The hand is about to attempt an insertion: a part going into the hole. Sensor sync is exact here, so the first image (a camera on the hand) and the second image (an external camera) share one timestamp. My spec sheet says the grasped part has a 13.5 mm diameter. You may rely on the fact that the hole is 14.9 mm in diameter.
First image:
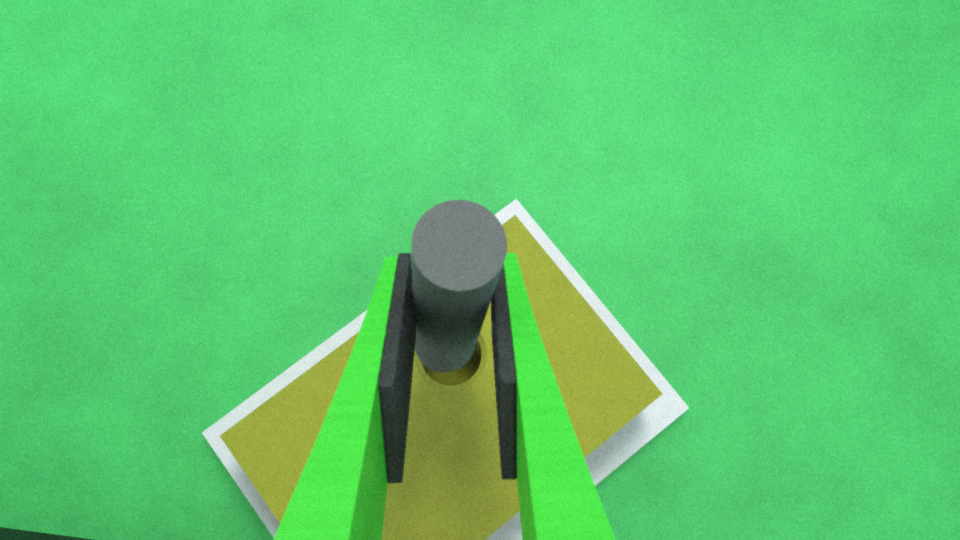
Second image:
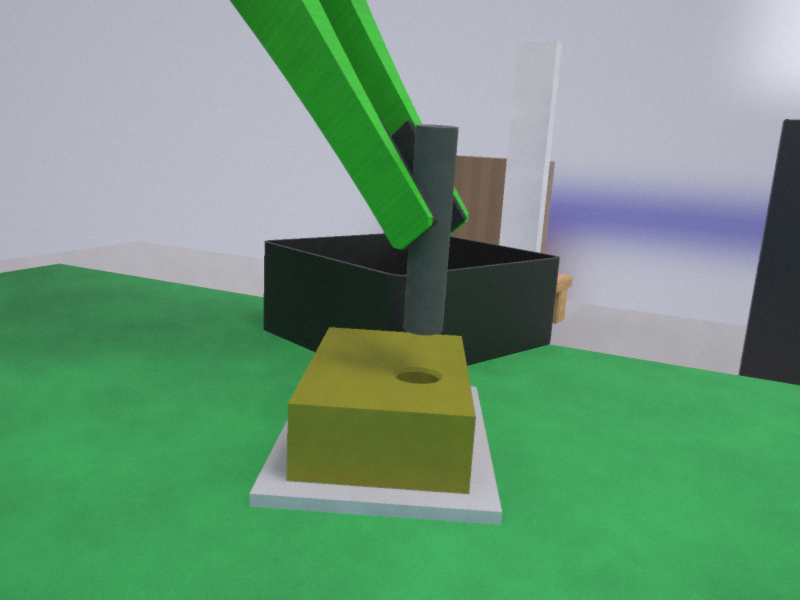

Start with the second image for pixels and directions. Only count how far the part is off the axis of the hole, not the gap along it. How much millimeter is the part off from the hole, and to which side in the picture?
0.8 mm to the right

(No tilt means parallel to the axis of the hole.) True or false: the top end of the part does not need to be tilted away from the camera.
False

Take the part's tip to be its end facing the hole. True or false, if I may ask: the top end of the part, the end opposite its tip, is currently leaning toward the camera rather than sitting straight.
True
